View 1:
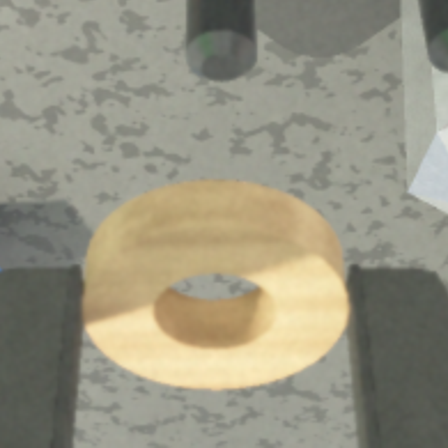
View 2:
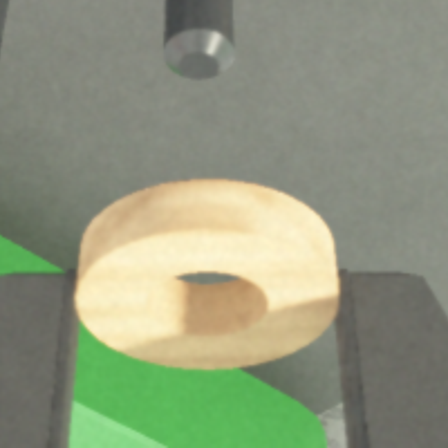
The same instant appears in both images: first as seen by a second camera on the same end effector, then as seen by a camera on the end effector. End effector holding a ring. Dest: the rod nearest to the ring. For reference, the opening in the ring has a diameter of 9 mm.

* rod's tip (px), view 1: [221, 67]
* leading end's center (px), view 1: [214, 262]
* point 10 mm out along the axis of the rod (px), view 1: [222, 158]
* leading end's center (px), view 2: [207, 252]
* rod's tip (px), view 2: [198, 66]
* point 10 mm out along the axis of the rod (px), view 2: [198, 154]
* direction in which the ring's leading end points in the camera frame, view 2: [0.00, -0.66, 0.75]
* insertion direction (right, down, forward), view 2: [0.00, -0.63, 0.78]
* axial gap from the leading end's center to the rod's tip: 19.7 mm
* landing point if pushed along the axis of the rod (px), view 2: [206, 64]
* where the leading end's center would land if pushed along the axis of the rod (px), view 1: [213, 70]

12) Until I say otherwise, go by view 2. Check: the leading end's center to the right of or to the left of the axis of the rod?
right

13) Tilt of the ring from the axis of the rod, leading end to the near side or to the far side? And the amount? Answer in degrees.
2.7 degrees to the near side

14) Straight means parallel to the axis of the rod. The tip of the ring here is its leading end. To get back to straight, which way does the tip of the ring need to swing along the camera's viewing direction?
Away from the camera

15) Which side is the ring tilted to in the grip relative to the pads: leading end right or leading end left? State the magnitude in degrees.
0.0 degrees
